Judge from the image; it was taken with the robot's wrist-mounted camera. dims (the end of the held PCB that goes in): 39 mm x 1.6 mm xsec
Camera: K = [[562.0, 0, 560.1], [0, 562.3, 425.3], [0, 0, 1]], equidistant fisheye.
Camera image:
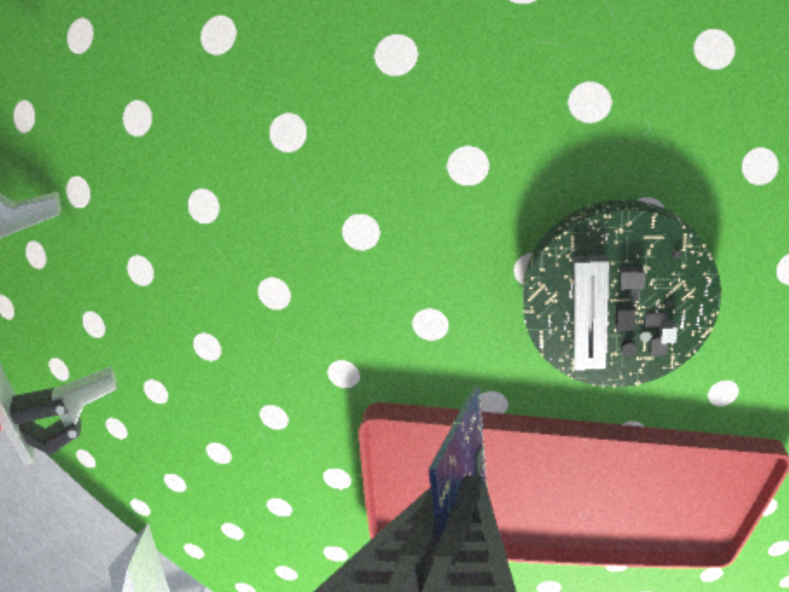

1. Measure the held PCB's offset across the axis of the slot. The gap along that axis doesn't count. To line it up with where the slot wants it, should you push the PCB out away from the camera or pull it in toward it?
Push out
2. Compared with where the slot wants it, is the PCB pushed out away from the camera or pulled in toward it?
Pulled in
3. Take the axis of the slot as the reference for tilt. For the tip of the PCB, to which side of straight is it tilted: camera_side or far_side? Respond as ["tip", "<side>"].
["tip", "far_side"]
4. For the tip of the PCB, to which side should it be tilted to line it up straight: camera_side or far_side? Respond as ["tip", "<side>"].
["tip", "camera_side"]
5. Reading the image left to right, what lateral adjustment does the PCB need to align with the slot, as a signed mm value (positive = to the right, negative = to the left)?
+40.5 mm
